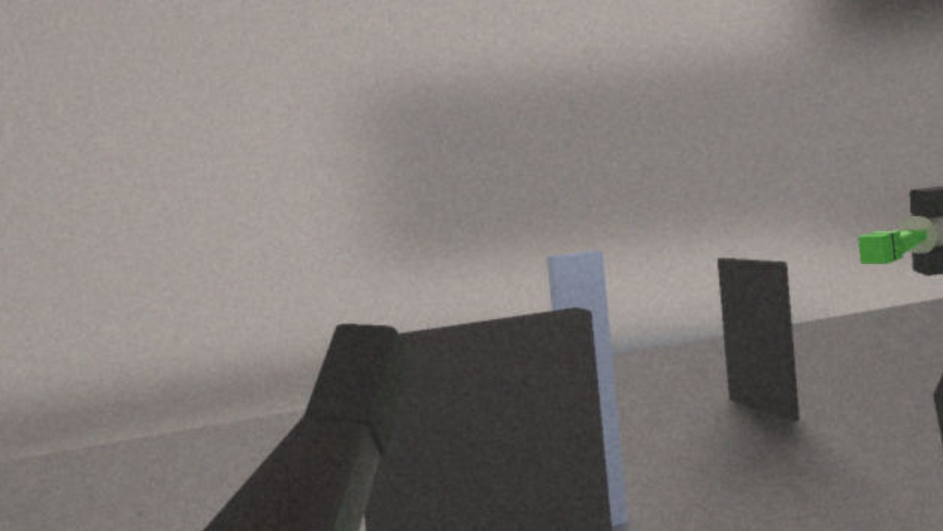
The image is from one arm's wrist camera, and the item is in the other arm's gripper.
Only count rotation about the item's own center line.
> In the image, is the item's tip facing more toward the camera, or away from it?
Toward

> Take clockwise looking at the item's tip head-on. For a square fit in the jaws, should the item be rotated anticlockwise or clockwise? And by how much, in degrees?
Clockwise, 4°
